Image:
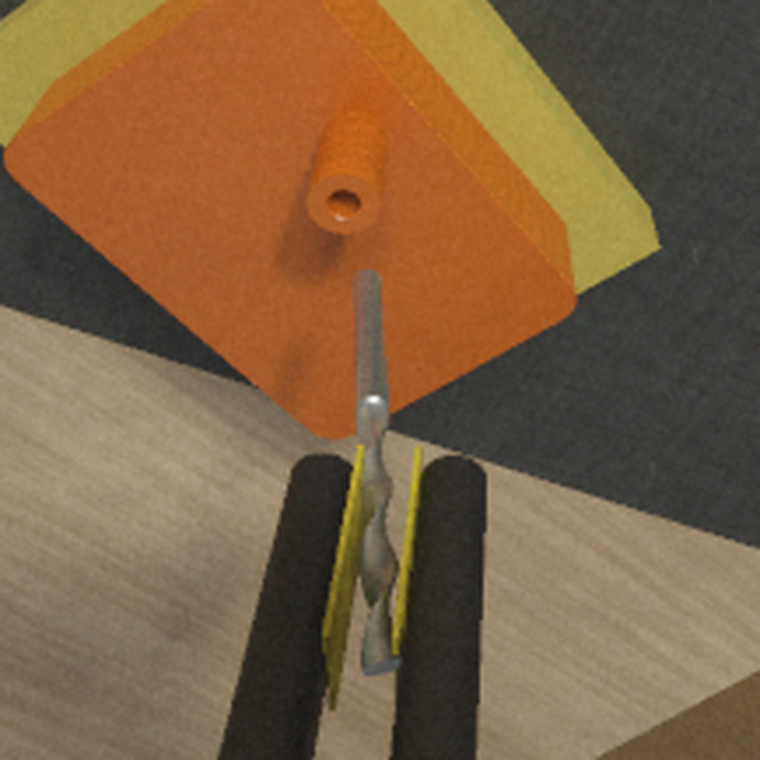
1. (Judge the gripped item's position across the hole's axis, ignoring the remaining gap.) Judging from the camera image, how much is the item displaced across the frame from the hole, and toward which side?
5.2 mm toward the right

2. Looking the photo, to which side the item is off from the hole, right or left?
Right

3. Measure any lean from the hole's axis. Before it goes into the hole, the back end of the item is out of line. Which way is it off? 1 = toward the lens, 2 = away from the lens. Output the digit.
1

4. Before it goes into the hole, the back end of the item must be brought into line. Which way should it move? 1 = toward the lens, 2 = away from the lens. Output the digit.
2

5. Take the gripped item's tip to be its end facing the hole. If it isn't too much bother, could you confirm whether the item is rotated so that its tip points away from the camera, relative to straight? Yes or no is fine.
Yes

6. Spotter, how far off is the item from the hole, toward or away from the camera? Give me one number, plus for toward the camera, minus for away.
-3.8 mm

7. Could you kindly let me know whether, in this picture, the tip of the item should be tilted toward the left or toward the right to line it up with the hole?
The tip should be tilted toward the right.

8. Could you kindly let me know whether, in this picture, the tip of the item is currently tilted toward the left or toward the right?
The tip is tilted toward the left.
